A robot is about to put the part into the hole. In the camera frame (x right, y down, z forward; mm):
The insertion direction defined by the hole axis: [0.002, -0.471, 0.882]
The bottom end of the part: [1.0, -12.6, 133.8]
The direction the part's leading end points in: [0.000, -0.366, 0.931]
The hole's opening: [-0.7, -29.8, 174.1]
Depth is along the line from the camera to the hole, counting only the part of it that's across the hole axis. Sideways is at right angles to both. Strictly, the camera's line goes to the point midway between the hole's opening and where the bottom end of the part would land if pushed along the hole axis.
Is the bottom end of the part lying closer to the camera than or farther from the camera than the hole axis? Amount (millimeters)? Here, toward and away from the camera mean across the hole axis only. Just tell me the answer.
4 mm closer
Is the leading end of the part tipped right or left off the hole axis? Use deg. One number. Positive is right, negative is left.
-0.1
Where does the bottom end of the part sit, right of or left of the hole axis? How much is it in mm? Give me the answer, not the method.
2 mm right
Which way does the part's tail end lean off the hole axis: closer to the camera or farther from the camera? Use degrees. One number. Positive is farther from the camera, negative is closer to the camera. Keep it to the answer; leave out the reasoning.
-6.7
